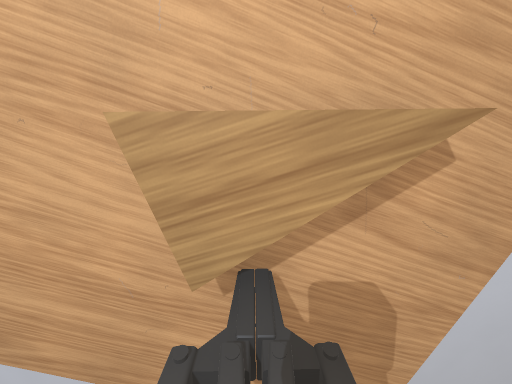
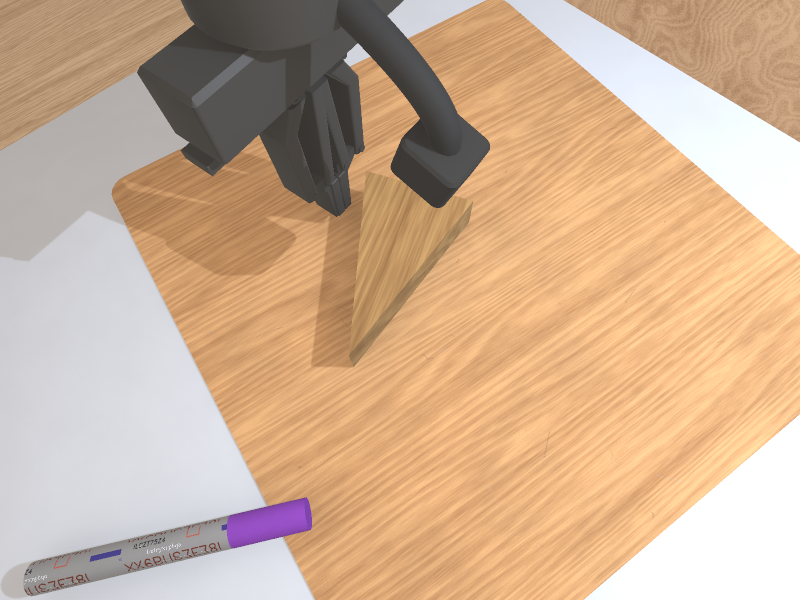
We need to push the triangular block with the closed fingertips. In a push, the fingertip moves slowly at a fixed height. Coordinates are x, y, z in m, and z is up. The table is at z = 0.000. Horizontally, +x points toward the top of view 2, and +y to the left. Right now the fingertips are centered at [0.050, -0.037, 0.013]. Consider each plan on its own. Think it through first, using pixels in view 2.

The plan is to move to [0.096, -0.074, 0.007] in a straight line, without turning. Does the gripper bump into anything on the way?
Path of the gripper's tip: [333, 202] to [390, 153]
Height above the table: 0.013 m to 0.007 m
After 0.015 m, a finger hits the triangular block at [366, 174].
Answer: Yes.

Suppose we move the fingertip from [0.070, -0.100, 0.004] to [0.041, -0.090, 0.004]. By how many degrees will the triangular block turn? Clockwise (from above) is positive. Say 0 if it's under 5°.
Center of mass: [398, 246]
Path: [425, 185] to [412, 220]
The line of the push goes through the center of mass.
That leaves almost no lever to turn it.
Answer: 0

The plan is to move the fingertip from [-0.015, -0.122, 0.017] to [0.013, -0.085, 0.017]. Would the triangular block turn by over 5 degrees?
Center of mass: [398, 246]
Path: [465, 285] to [404, 246]
The line of the push goes through the center of mass.
That leaves almost no lever to turn it.
Answer: No
